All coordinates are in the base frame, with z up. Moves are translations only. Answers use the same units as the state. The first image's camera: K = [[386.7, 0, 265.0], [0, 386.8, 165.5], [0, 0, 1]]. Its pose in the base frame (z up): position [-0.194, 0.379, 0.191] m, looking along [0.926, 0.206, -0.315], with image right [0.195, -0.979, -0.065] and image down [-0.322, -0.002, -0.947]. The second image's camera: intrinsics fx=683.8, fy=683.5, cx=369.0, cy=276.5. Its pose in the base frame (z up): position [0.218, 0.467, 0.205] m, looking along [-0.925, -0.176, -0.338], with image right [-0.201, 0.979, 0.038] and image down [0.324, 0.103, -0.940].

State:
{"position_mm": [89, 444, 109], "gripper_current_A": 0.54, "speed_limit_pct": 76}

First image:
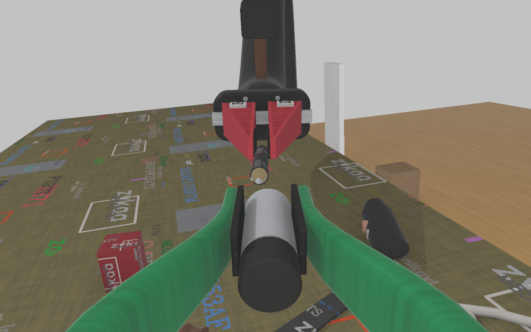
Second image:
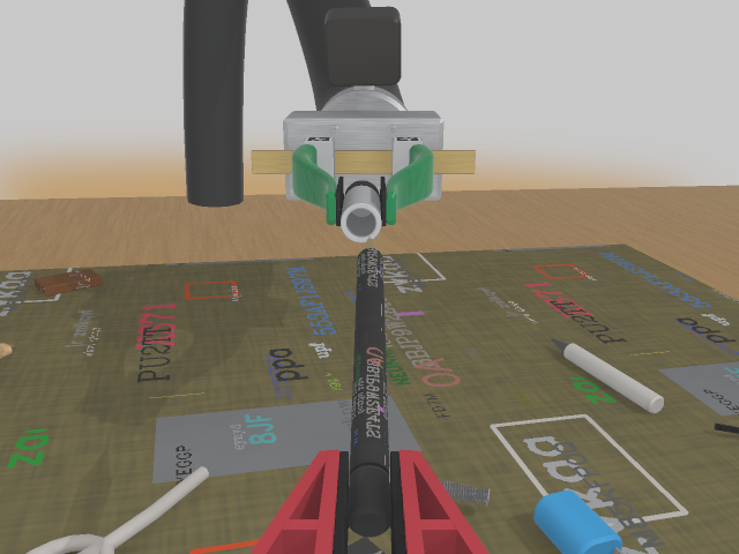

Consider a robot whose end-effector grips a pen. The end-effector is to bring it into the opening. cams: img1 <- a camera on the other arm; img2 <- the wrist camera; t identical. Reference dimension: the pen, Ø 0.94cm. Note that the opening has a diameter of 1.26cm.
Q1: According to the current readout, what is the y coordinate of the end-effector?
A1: 444 mm

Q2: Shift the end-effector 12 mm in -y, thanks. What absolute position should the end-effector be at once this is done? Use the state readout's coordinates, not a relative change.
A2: [89, 432, 109]

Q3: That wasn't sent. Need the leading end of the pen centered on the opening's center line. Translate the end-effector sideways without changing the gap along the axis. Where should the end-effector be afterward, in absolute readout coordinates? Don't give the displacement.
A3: [90, 440, 107]
